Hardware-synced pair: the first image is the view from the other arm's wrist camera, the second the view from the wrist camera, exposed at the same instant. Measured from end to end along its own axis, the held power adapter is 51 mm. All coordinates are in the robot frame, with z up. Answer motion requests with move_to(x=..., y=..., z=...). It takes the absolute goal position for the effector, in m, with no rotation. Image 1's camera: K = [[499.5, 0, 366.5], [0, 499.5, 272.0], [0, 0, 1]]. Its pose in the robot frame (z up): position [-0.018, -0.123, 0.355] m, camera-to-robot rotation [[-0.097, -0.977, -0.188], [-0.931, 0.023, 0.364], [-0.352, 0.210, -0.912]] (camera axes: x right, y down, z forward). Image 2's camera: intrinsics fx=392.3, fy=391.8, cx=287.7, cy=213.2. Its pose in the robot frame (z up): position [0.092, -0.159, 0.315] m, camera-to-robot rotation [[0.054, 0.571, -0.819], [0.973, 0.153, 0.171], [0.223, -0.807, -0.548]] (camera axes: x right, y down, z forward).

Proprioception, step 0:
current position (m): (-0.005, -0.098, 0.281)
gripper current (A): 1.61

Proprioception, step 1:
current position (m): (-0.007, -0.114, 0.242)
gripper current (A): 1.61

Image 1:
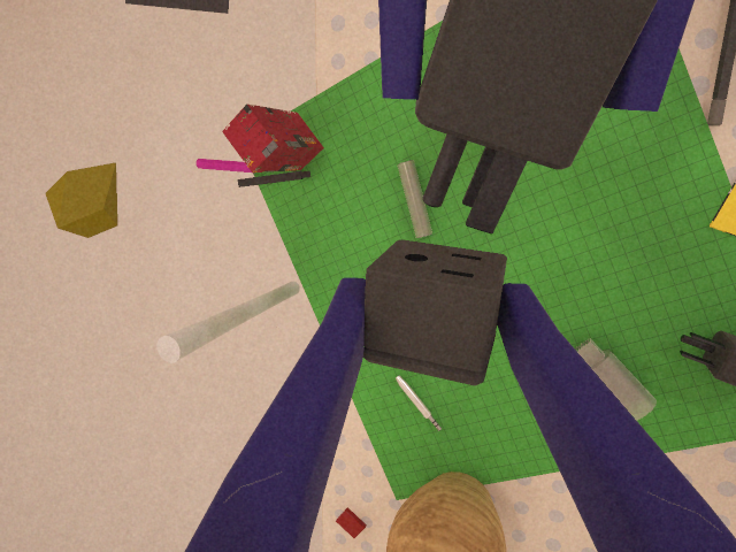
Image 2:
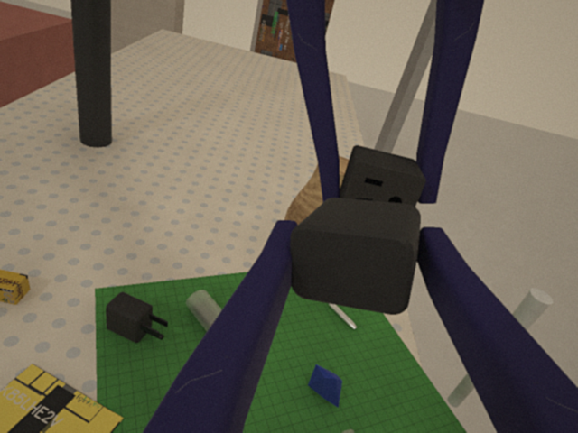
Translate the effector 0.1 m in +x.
move_to(x=0.093, y=-0.114, z=0.242)
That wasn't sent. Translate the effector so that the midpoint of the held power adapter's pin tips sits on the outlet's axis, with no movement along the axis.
move_to(x=-0.007, y=-0.112, z=0.245)
